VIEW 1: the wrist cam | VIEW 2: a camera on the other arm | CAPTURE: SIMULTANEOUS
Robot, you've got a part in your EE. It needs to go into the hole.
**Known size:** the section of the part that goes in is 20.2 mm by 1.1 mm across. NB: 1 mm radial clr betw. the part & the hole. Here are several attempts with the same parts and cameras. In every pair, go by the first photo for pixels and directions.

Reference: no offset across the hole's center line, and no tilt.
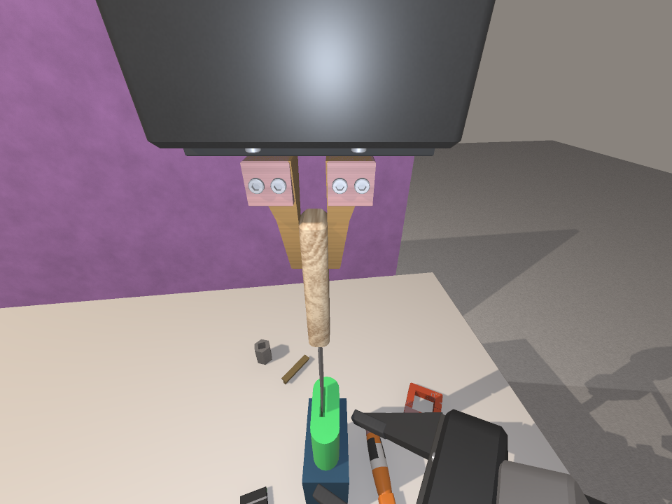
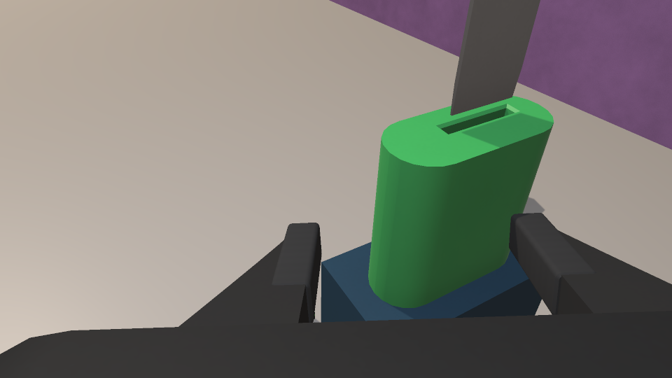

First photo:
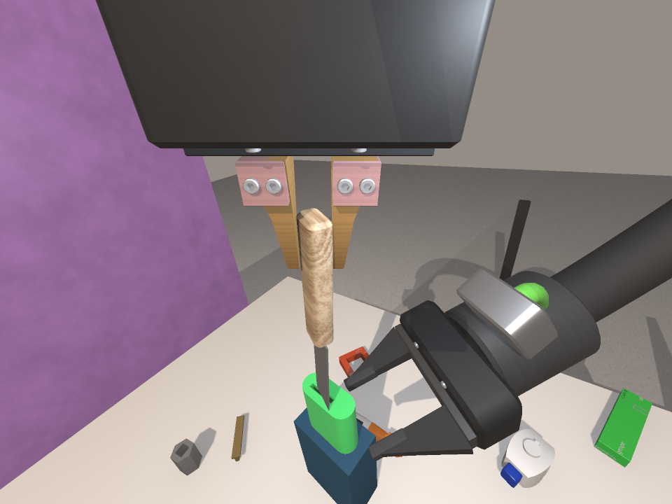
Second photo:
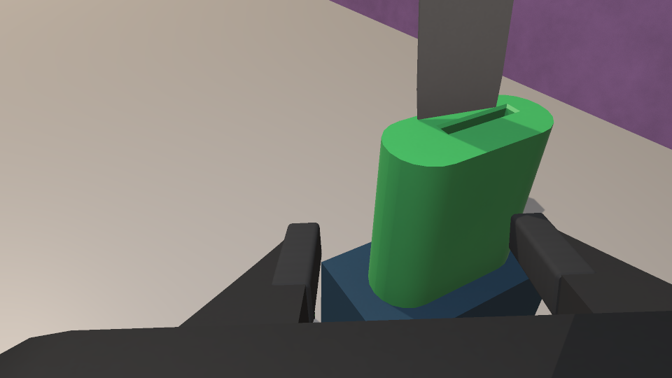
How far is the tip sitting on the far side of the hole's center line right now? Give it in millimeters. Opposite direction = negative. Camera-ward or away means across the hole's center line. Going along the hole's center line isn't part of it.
-5.8

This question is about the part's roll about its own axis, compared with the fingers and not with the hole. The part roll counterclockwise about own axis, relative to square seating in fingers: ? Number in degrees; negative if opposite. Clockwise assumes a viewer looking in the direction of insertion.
27

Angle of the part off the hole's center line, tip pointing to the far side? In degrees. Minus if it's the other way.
6

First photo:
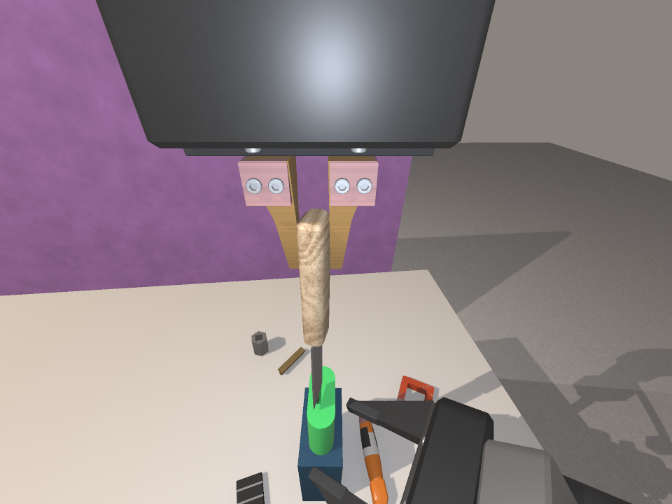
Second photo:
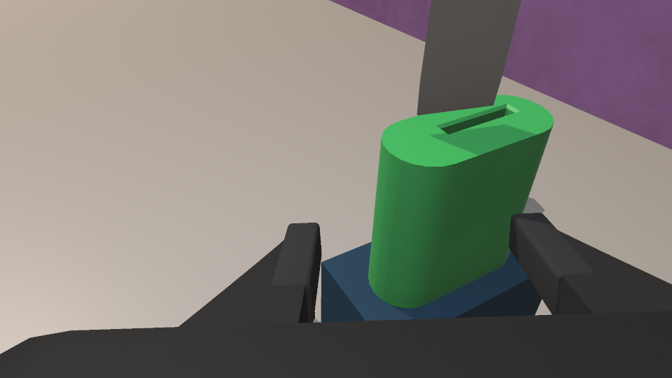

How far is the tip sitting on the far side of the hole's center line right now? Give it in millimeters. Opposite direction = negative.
-7.8

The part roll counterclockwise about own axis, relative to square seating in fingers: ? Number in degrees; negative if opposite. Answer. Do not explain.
-14

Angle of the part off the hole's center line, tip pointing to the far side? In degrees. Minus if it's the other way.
0

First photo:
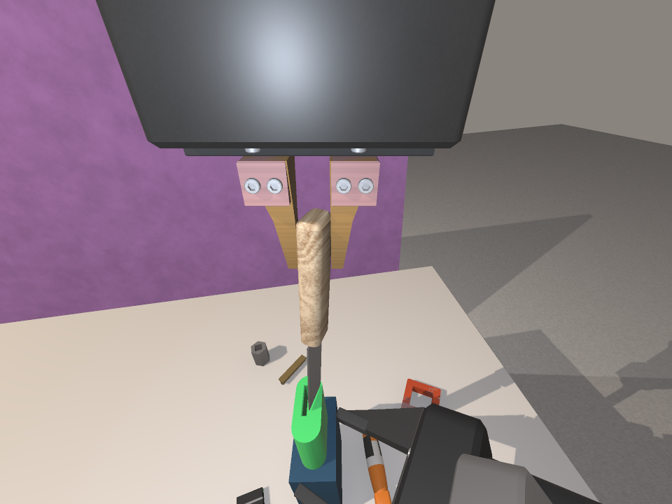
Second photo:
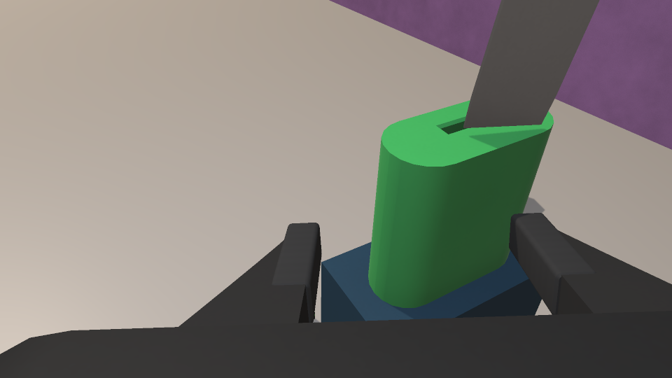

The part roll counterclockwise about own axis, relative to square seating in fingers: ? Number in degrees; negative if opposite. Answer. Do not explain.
-20

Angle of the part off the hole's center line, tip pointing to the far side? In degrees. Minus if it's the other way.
2

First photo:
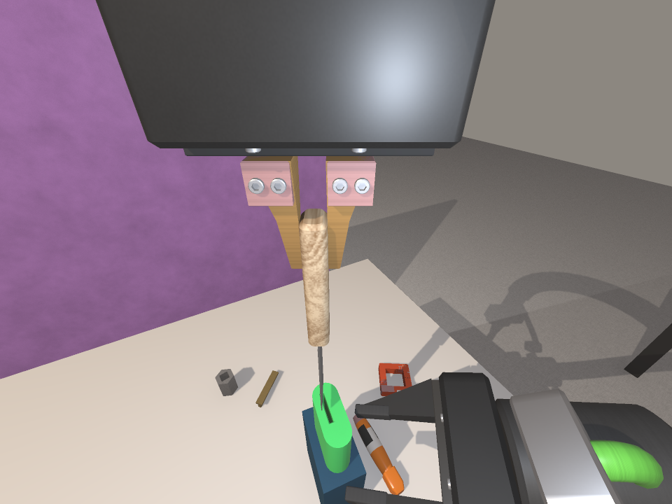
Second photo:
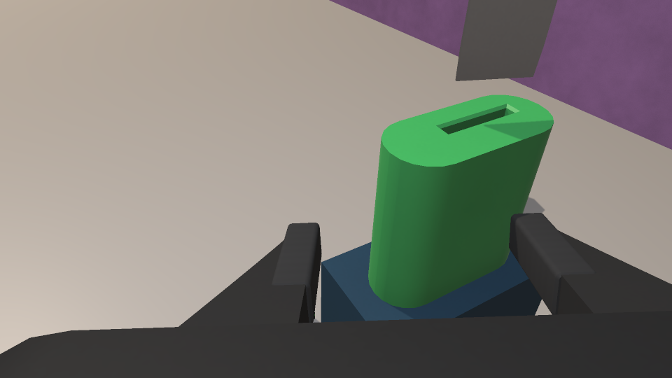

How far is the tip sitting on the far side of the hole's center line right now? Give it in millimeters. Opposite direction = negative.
3.5

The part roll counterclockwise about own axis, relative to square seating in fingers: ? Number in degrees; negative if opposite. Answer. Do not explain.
0

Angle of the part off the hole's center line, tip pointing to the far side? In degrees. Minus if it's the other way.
0

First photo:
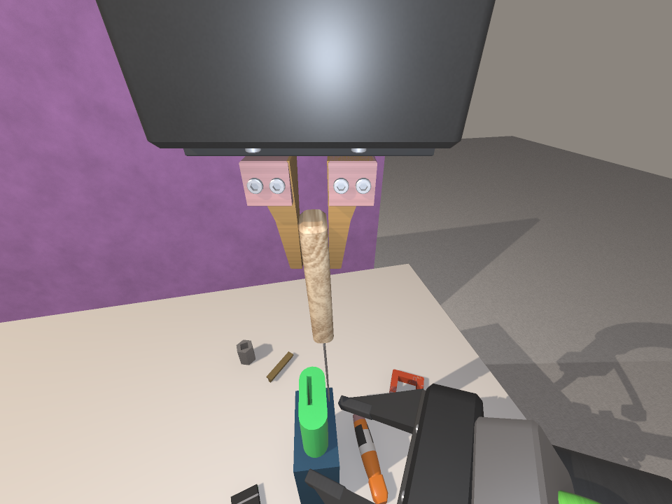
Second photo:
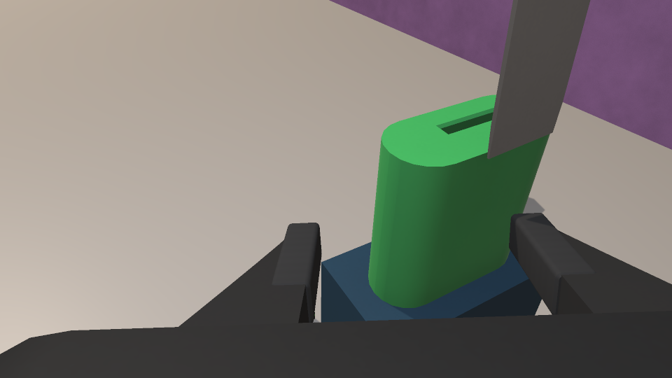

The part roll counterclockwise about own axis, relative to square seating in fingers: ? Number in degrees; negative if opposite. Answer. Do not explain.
5

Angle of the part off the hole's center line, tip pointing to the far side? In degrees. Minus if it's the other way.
3
